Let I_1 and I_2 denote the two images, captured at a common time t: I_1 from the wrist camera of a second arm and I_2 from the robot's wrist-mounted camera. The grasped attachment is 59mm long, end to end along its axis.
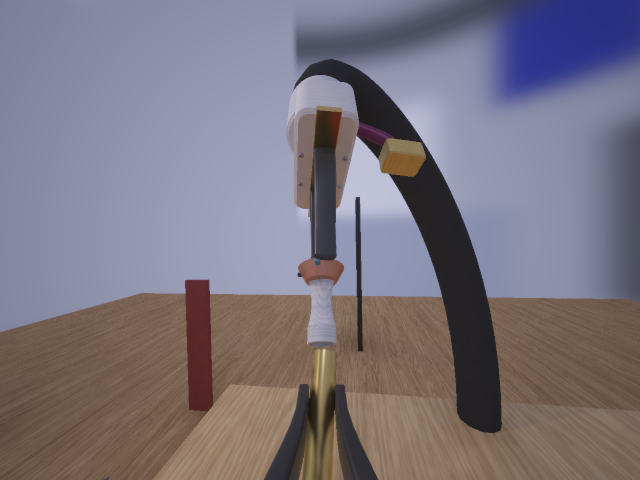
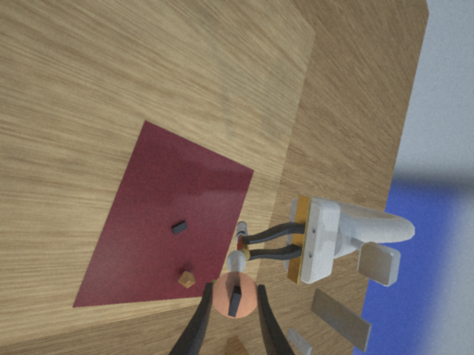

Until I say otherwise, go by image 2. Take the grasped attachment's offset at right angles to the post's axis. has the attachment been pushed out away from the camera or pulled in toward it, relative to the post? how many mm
pushed out away from the camera, 1.3 mm

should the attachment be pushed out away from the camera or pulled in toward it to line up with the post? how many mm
pulled in toward the camera, 1.3 mm

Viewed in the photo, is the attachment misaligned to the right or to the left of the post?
Left

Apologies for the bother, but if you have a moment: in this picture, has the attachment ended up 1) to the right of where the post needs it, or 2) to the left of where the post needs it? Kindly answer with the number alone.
2

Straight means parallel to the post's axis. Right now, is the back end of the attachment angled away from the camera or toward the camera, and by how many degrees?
Away from the camera, 5 degrees

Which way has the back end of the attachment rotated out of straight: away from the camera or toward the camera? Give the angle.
Away from the camera, 5°
